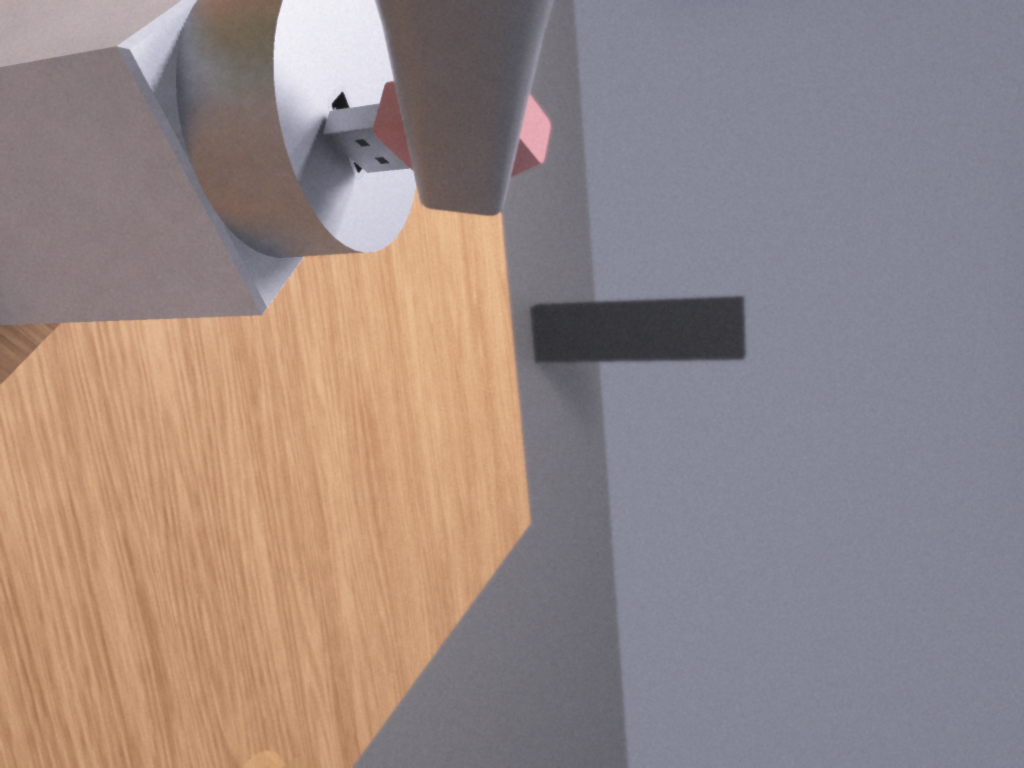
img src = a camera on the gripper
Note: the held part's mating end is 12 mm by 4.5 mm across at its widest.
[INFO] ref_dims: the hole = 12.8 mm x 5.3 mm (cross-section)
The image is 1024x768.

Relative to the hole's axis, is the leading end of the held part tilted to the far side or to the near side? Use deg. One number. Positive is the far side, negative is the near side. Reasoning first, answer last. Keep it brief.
If it were straight, the held part would be seen about 61° from end-on
It's seen about 50° from end-on
Its tail end leans 61 - 50 = 11° to the near side, so its leading end points to the far side
So: +11

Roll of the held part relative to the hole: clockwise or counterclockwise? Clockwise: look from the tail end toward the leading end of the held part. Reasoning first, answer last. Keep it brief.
Across its leading end, its midline runs from (345, 155) to (351, 131)
Matched to the hole, that would run from (341, 149) to (355, 136)
So it's rolled about 29° counterclockwise
So: counterclockwise

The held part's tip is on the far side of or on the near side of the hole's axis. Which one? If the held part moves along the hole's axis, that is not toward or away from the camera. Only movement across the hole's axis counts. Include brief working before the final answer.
Leading end at (348, 143), hole at (350, 133)
Gap along the axis ≈ 1.2 mm
Pushed straight in, it lands at (342, 143)
Its miss has a component of 10.0 px to the near side
Scale that way ≈ 2.99 px/mm
Offset = 10.0 / 2.99 = 3.3 mm
So: near side

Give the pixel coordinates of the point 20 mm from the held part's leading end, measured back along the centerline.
(449, 130)

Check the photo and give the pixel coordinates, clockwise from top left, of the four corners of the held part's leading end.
(328, 110), (373, 150), (367, 173), (321, 134)

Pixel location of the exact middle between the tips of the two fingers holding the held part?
(469, 142)

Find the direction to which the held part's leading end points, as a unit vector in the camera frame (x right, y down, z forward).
[-0.87, -0.04, 0.49]

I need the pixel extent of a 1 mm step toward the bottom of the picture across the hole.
6.2

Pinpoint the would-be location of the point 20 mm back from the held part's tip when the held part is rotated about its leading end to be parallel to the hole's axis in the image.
(460, 130)
